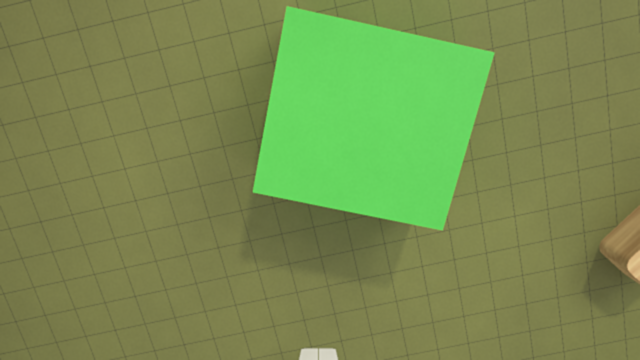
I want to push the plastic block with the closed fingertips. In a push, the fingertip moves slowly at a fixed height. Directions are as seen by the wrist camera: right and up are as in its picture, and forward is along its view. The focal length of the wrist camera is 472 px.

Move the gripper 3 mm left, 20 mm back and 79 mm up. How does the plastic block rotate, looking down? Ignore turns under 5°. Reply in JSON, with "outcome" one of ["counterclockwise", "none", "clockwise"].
{"outcome": "clockwise"}

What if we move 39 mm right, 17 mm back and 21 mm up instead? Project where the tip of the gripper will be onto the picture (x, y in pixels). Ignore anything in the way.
(454, 306)
